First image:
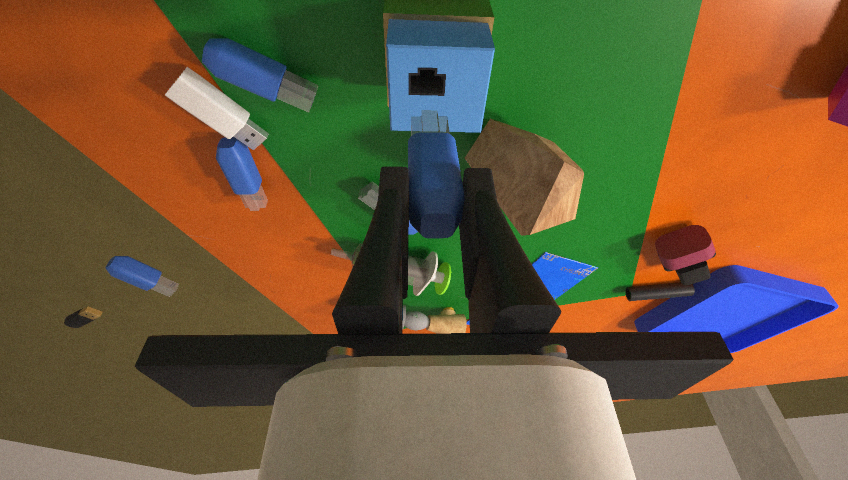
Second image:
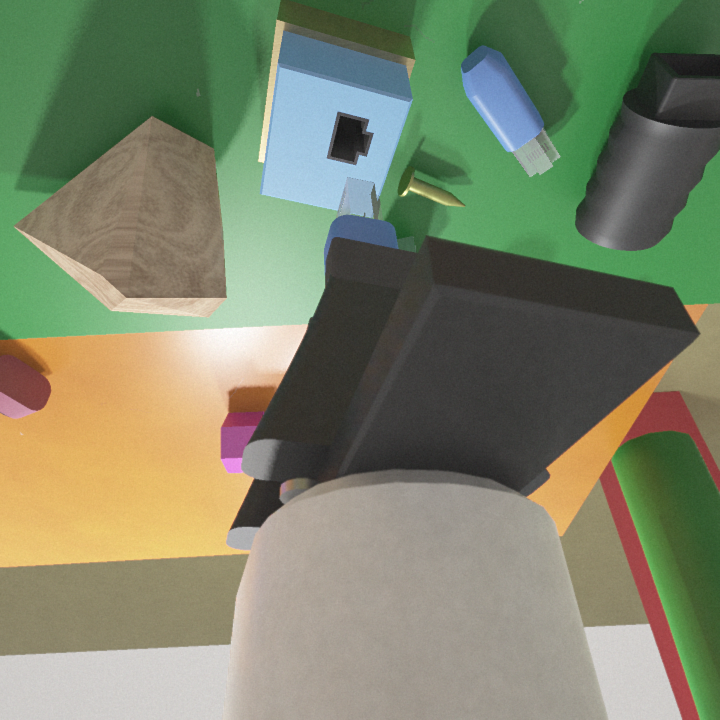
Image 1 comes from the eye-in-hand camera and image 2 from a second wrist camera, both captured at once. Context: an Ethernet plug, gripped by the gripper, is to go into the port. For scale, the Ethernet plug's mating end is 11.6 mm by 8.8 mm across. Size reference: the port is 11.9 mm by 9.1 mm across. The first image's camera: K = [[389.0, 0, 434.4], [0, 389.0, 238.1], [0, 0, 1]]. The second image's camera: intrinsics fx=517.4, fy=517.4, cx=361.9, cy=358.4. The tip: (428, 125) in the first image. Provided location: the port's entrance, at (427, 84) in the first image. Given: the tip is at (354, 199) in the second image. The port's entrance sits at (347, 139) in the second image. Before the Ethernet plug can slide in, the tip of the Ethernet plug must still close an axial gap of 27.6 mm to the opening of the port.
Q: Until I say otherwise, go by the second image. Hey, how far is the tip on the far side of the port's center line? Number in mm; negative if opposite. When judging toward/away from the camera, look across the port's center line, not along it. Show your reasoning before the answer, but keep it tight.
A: The second image: tip at (354, 199), port at (347, 139)
The first image: tip at (428, 125), port at (427, 84)
Let g be the gap along the axis, d the offset away from the second image's camera, and s the offset to the right in the second image
s ≈ 1.4 mm
In the second image it looks 13.4 mm out along the axis: 0.47 g + 0.88 d - 0.01 s = 13.4
In the first image it looks 12.3 mm out along the axis: 0.49 g - 0.18 d - 0.85 s = 12.3
Solving: g = 27.7 mm, d = 0.5 mm
So: 0.5
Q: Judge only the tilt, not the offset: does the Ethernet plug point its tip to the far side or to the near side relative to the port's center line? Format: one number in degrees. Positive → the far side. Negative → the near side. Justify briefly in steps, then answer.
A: If it were straight, the Ethernet plug would be seen about 34° from end-on
It's seen about 36° from end-on
Its back end leans 36 - 34 = 2° to the far side, so its tip points to the near side
So: -2
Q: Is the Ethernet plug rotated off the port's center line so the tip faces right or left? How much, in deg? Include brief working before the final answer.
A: Tip at (354, 199)
10 mm back along its center line: (357, 226)
If it were straight, that would be at (355, 225)
The difference has a component of 2.0 px right
At about 4.36 px/mm, that's 2.0 / 4.36 = 0.5 mm
Its back end leans asin(0.5 / 10) = 3° that way, so its tip points left
So: Left, 3 degrees
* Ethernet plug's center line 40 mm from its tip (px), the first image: (436, 210)
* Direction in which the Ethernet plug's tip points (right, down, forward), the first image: [-0.06, -0.74, 0.67]
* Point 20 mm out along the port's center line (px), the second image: (348, 180)
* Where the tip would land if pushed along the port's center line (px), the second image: (352, 140)
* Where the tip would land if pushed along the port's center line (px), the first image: (427, 80)
